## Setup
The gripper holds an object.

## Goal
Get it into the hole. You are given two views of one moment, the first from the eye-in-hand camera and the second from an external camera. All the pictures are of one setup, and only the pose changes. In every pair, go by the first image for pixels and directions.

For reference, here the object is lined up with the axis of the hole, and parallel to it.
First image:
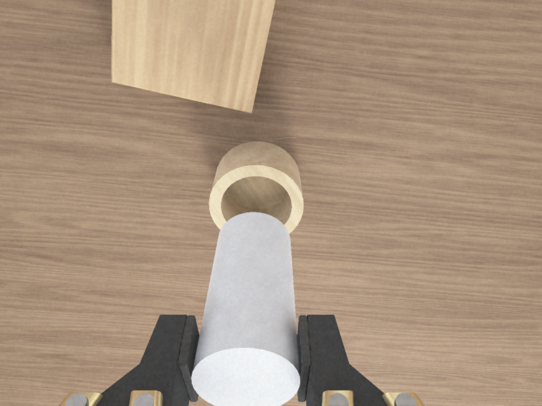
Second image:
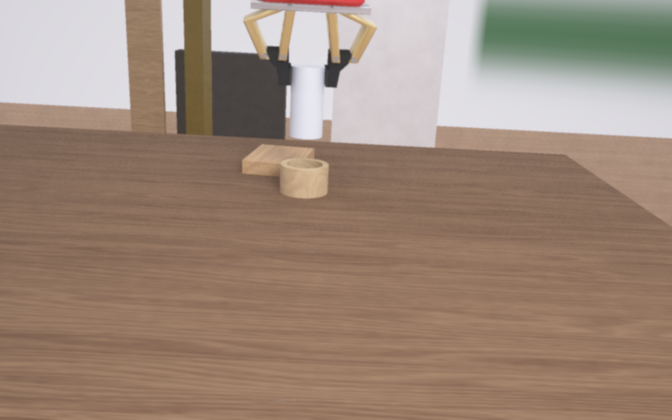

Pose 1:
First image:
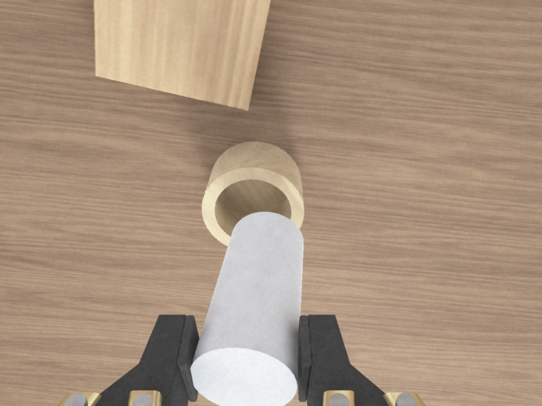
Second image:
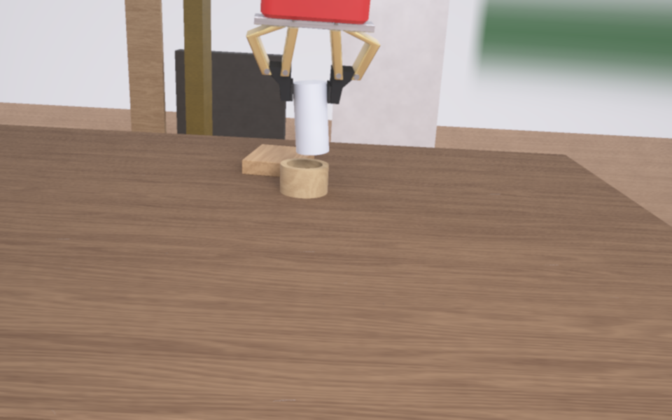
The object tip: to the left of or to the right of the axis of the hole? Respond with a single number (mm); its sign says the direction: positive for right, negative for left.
+7
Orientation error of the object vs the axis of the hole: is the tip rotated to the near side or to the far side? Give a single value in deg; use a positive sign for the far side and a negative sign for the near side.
-1
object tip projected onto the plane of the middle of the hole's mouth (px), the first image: [268, 222]
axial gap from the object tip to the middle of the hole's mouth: 13 mm
